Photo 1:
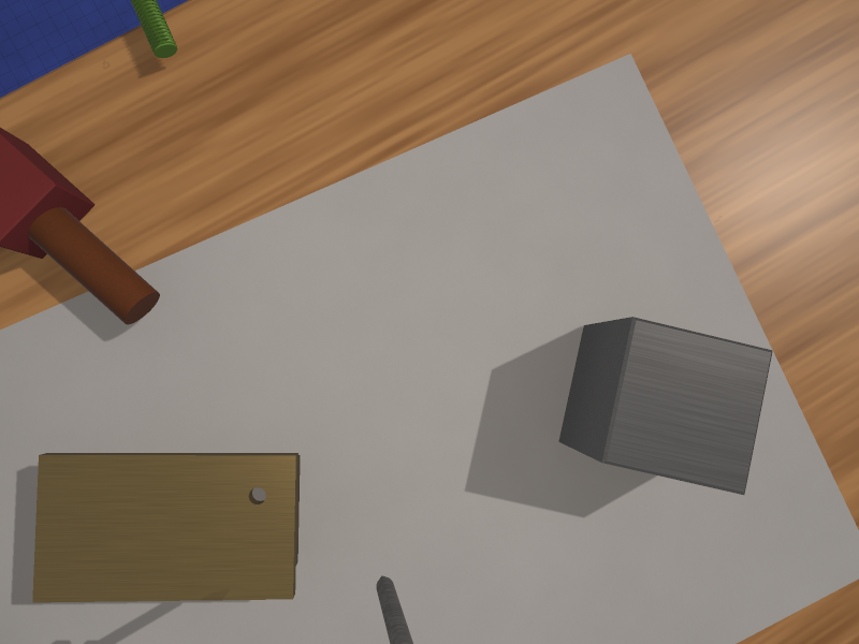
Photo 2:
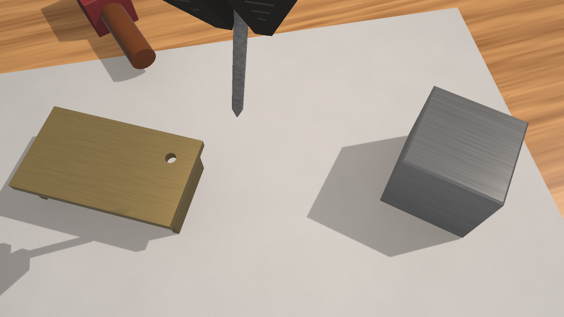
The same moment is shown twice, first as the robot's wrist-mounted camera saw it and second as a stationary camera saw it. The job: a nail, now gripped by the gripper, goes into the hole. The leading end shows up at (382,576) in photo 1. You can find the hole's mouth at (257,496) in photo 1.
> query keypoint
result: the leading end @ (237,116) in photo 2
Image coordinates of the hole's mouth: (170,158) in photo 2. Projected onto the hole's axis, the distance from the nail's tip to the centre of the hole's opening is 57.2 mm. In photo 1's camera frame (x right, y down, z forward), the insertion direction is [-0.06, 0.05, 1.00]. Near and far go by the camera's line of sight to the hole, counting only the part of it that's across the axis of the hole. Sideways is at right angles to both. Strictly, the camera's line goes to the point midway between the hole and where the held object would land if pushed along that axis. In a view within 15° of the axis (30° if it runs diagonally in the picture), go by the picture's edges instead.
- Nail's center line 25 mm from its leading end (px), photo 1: (397,628)
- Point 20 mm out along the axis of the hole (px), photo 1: (241,512)
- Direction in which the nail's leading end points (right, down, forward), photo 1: [-0.17, 0.05, 0.98]
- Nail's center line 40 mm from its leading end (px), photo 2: (240,32)
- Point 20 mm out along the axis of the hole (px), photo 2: (159,136)
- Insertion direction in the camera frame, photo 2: [-0.01, 0.45, 0.89]
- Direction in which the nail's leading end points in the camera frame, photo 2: [-0.12, 0.42, 0.90]
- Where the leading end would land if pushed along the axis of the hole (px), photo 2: (248,185)
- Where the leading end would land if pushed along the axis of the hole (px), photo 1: (384,509)
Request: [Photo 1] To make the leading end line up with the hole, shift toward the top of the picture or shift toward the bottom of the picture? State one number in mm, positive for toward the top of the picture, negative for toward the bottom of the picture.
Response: 4.6
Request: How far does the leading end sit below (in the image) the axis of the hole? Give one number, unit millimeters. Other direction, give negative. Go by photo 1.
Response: 4.6
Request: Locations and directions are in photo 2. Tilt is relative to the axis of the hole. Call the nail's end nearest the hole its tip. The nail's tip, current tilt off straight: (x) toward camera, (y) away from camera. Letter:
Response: y
